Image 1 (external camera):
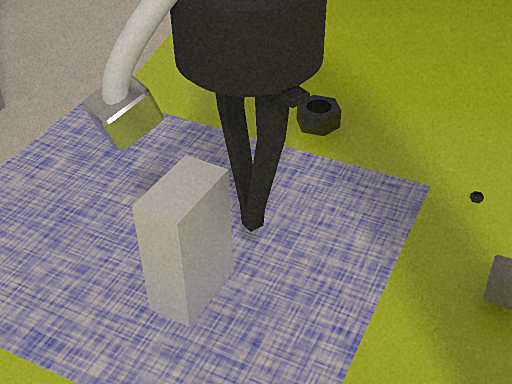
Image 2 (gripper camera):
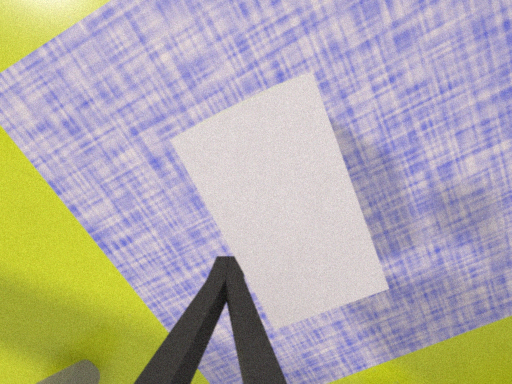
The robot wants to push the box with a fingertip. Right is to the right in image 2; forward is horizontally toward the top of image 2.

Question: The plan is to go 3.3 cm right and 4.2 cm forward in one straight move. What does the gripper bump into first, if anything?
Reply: The box
